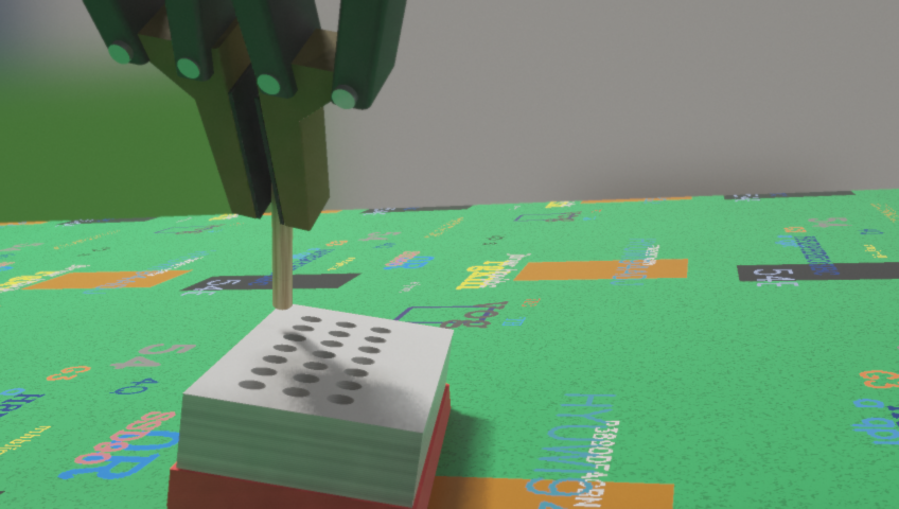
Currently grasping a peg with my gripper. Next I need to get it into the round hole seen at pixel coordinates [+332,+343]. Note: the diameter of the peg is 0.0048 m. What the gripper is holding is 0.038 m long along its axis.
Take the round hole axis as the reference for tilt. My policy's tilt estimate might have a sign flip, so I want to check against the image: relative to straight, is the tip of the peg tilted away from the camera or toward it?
The tip is tilted away from the camera.
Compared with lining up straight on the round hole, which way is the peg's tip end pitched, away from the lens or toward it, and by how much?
Away from the lens, 19°
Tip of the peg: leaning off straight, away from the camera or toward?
Away
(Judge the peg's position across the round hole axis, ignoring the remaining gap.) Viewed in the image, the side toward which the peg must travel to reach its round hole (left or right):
Right
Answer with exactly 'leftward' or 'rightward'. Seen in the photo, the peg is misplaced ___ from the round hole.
leftward
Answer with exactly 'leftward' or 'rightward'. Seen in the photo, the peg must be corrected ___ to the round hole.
rightward
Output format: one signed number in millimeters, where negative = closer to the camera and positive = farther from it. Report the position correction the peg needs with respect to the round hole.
-9
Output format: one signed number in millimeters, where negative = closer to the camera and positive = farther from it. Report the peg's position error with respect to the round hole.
9
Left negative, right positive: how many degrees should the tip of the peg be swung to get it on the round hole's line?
-5°
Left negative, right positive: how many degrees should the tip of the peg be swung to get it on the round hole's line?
-5°
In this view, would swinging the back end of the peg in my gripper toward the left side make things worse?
Yes
